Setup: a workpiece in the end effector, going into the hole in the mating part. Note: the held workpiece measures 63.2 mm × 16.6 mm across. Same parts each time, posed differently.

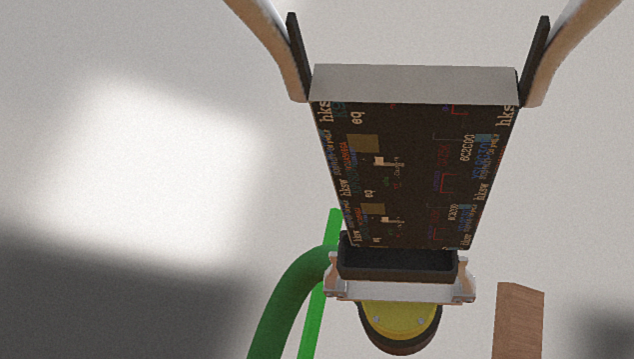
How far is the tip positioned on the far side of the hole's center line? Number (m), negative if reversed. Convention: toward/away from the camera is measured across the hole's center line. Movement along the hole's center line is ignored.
0.0002

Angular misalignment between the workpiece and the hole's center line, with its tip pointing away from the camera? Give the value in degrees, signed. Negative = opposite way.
0

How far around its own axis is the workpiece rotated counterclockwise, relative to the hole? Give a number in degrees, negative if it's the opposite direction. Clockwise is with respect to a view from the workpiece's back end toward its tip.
0

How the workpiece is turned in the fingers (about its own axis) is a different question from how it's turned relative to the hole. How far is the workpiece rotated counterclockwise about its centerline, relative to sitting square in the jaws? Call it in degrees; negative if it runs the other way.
0

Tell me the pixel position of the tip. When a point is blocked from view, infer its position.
(410, 234)

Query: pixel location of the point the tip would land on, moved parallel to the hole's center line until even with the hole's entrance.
(410, 251)

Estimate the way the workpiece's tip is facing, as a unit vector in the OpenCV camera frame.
[0.02, 0.52, 0.86]

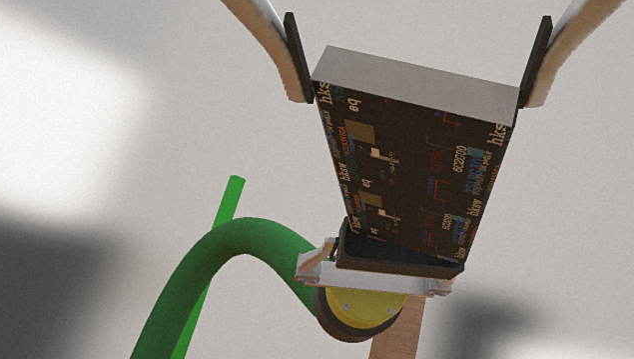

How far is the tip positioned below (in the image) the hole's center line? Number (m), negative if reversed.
-0.0013

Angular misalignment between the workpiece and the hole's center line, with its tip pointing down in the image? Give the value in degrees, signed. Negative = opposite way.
3

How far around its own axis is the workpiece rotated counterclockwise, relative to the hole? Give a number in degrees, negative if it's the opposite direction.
-15

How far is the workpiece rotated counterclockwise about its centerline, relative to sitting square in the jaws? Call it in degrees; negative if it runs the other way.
-15

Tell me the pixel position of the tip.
(411, 234)

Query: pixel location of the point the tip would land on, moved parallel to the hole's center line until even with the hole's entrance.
(404, 241)

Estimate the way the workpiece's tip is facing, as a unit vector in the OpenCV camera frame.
[0.02, 0.52, 0.86]
